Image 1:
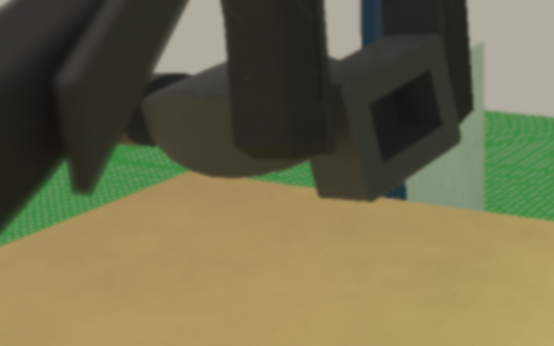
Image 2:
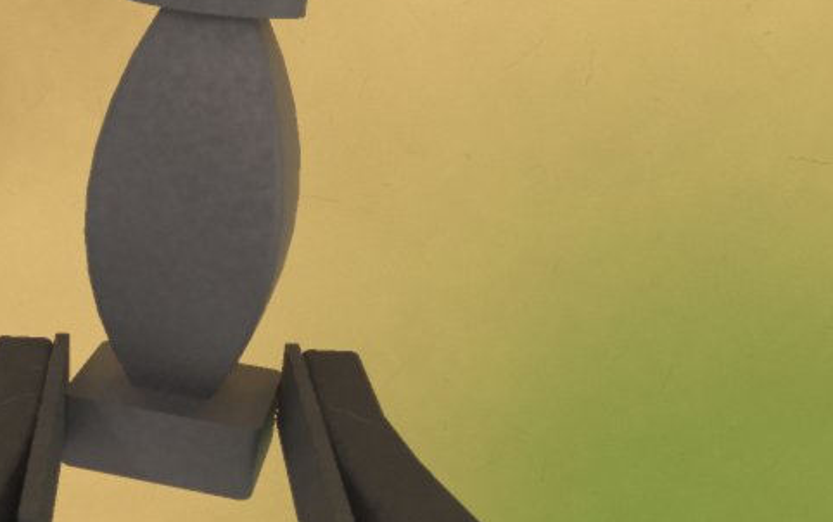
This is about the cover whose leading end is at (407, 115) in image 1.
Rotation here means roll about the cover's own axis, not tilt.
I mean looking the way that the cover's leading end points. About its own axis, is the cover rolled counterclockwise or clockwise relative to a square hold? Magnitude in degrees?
15° clockwise
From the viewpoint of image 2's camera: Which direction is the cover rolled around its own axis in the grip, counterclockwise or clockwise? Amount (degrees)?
15° clockwise
